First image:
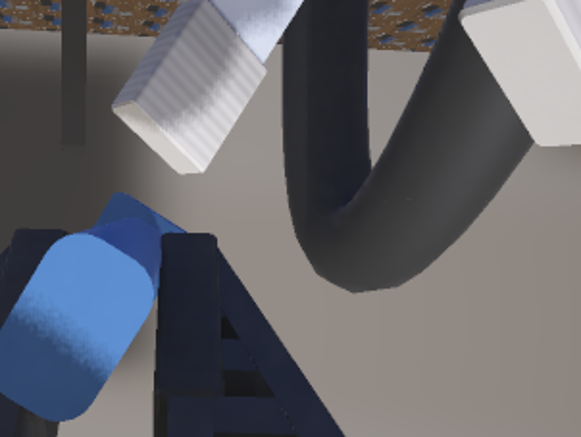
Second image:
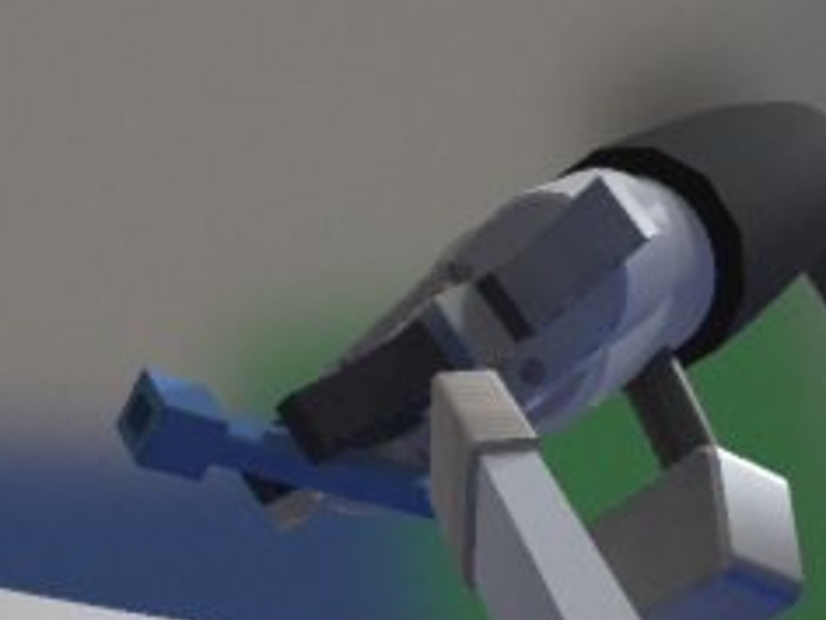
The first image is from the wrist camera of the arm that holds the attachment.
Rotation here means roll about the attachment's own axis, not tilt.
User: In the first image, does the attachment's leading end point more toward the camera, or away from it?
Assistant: away

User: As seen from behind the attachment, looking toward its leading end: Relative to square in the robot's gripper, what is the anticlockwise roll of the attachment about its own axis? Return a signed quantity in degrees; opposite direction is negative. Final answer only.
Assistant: -31

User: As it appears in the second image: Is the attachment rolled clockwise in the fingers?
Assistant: no

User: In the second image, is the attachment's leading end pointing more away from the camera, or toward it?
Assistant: toward
